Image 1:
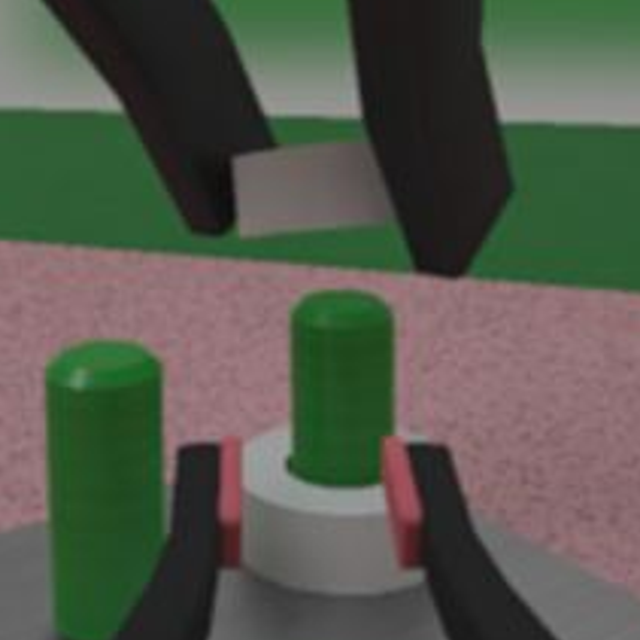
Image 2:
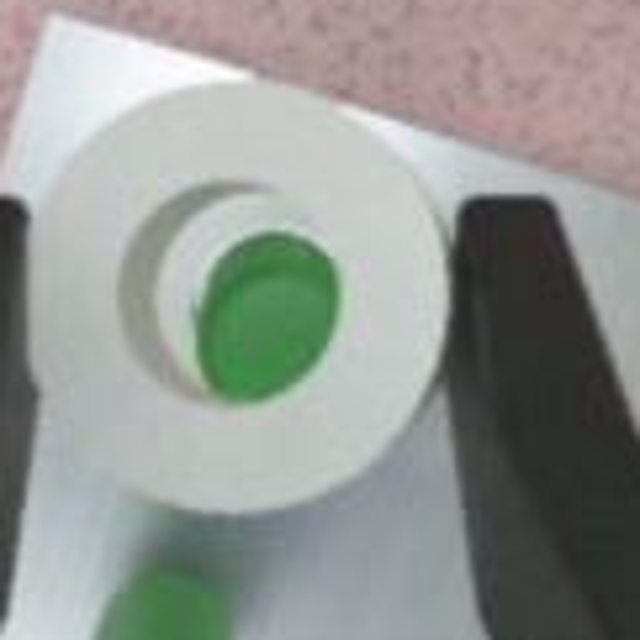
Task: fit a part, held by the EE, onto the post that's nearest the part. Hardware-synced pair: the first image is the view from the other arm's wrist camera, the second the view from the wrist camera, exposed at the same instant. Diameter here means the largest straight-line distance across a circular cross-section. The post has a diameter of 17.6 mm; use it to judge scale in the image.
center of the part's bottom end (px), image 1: (349, 226)
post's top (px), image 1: (342, 300)
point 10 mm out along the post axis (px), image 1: (341, 241)
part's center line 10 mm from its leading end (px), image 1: (343, 167)
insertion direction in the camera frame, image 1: [0.01, 0.99, 0.11]
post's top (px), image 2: (282, 345)
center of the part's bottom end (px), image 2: (259, 297)
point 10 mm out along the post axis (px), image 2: (284, 360)
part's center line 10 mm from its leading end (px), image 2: (235, 294)
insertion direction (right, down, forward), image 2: [0.00, -0.08, 1.00]
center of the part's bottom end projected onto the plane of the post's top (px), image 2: (258, 284)
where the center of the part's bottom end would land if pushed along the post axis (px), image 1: (349, 289)
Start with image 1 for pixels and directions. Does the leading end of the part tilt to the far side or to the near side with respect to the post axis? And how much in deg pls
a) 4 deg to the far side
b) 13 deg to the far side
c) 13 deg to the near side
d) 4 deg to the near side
c
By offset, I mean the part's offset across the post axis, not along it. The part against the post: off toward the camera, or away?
away
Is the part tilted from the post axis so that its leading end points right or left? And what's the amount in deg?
right, 6 deg
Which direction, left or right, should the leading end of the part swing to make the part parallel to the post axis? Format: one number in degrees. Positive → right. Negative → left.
-6
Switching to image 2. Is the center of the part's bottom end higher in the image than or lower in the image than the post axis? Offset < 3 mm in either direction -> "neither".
higher
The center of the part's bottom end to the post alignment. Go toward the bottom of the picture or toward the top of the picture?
down
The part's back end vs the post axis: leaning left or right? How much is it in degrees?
left, 12 deg
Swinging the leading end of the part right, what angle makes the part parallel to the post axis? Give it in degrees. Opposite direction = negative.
-12
